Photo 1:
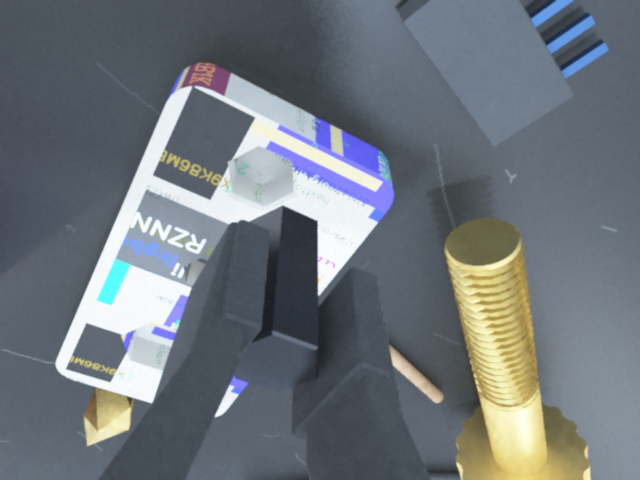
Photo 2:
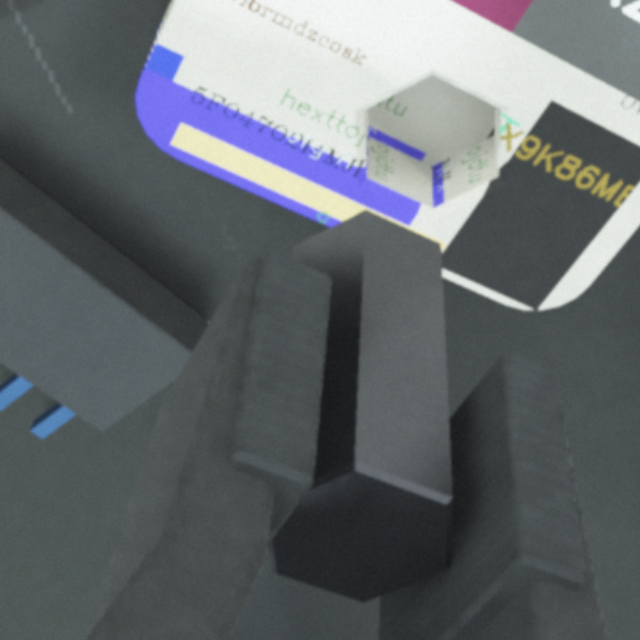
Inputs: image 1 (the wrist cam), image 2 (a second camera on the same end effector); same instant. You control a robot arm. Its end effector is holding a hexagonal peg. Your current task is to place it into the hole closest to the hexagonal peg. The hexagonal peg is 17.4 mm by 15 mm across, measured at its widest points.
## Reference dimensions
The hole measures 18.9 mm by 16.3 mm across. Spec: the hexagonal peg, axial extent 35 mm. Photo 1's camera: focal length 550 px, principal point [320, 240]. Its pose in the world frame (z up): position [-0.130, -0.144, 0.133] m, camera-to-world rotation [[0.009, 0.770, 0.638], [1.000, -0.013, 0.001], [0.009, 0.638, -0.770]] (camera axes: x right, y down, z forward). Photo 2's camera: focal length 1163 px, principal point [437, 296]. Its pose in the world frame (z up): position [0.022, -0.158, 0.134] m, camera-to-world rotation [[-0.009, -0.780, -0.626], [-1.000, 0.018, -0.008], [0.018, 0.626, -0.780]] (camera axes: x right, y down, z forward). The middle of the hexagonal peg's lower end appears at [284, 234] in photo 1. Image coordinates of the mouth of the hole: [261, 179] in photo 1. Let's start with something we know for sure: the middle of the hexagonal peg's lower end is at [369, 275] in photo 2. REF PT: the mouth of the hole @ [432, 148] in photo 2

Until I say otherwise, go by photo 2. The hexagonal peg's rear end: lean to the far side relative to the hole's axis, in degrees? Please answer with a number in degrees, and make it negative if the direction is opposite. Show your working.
If it were straight, the hexagonal peg would be seen about 38° from end-on
It's seen about 37° from end-on
Its rear end leans 38 - 37 = 1° to the near side, so its tip points to the far side
Answer: -1
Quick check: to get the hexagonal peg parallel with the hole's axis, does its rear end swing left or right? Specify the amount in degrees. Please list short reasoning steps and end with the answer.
Tip at [369, 275]
30 mm back along its center line: [361, 489]
If it were straight, that would be at [359, 492]
The difference has a component of 1.9 px right
At about 11.83 px/mm, that's 1.9 / 11.83 = 0.2 mm
Its rear end leans asin(0.2 / 30) = 0° that way
Answer: 0°
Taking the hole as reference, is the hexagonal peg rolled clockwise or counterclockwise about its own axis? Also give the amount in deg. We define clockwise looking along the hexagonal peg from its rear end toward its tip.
0°
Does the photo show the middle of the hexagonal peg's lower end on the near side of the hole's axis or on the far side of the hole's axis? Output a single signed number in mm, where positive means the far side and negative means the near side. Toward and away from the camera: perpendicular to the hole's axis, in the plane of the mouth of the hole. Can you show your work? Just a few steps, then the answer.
Photo 2: tip at [369, 275], hole at [432, 148]
Photo 1: tip at [284, 234], hole at [261, 179]
Let g be the gap along the axis, d the offset away from photo 2's camera, and s the offset to the right in photo 2
s ≈ -7.0 mm
In photo 2 it looks 13.0 mm out along the axis: 0.52 g + 0.85 d + 0.04 s = 13.0
In photo 1 it looks 11.4 mm out along the axis: 0.56 g - 0.82 d + 0.13 s = 11.4
Solving: g = 23.7 mm, d = 1.1 mm
Answer: 1.1
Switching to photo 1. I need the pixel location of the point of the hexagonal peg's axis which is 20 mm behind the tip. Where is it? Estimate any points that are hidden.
[279, 300]
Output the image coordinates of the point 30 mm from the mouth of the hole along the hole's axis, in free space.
[251, 256]
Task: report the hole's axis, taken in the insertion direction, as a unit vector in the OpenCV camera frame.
[-0.01, -0.64, 0.77]
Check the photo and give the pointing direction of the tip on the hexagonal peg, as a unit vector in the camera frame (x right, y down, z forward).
[0.00, -0.65, 0.76]
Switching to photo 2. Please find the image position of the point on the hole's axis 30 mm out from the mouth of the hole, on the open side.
[437, 306]
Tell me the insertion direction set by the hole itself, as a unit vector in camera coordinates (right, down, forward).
[-0.02, -0.63, 0.78]
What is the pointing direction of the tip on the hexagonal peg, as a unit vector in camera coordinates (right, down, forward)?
[-0.02, -0.62, 0.79]
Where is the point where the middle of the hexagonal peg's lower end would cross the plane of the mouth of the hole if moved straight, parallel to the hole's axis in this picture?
[374, 155]
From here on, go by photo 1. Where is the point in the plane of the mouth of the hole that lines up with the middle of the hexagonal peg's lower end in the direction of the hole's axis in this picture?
[288, 176]
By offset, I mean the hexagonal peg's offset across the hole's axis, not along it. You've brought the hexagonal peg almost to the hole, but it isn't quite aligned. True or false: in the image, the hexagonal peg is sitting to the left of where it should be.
False
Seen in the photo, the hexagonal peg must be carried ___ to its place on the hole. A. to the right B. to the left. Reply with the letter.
B
